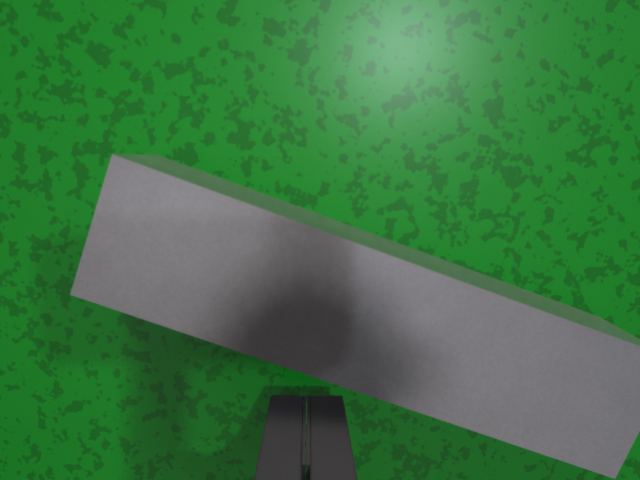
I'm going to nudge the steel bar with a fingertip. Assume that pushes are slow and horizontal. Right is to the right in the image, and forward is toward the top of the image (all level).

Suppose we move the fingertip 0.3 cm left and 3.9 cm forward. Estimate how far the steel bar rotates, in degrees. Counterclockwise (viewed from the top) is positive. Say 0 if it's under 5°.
-21
